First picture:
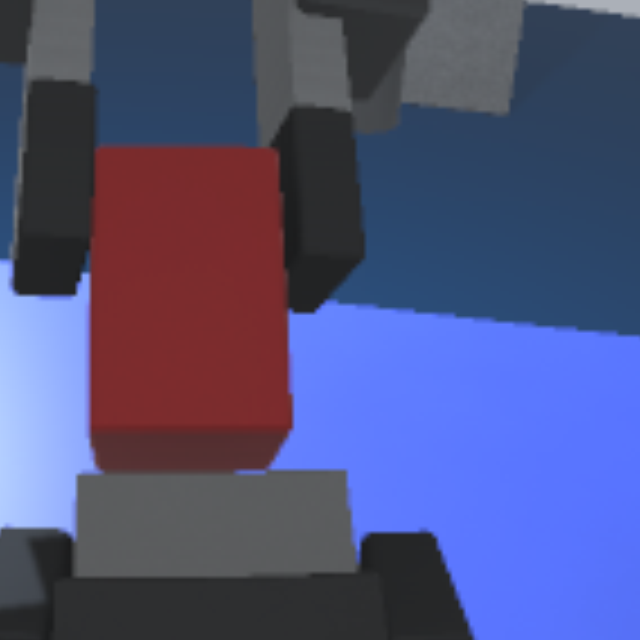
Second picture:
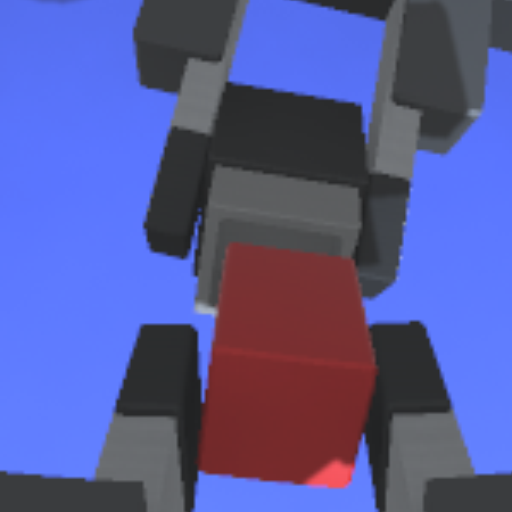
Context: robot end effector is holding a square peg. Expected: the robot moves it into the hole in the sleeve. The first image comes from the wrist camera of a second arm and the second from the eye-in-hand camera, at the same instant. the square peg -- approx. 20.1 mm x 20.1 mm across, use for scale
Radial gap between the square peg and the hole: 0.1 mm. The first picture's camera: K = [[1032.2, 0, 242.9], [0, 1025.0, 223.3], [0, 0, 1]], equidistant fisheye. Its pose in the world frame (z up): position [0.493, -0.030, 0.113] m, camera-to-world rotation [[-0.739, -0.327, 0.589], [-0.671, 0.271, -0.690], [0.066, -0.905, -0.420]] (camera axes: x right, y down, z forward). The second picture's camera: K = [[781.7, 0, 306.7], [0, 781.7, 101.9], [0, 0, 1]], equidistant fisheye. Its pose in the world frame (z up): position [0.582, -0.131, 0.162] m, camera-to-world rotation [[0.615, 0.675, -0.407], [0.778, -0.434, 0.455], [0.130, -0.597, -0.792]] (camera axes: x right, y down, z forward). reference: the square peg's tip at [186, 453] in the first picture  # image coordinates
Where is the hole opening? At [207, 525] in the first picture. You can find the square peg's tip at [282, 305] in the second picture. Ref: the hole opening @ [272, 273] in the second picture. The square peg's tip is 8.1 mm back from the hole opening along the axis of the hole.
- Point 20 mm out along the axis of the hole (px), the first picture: [200, 363]
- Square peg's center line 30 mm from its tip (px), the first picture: [182, 198]
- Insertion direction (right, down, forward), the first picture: [0.06, 0.75, -0.66]
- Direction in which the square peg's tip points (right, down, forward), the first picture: [0.04, 0.90, -0.43]
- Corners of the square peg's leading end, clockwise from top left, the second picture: [230, 243], [352, 259], [331, 362], [216, 347]
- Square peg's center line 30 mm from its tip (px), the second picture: [283, 417]
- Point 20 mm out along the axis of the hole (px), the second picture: [266, 362]
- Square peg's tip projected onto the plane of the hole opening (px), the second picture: [284, 272]
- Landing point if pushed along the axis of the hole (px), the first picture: [189, 522]

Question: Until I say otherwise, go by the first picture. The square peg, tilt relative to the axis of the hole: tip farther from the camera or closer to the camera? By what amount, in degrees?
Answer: Farther, 16 degrees

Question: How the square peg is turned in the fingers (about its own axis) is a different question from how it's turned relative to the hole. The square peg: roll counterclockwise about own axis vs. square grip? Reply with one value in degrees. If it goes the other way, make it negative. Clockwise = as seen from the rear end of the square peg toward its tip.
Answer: -9

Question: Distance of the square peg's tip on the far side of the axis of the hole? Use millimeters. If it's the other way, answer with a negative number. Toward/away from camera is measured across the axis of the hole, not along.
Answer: -0.8

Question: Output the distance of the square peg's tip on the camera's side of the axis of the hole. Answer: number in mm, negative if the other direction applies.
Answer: 0.8

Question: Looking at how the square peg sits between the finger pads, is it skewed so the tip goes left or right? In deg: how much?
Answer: 0 degrees

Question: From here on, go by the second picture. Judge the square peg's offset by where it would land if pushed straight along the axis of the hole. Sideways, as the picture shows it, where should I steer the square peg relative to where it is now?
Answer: Further left
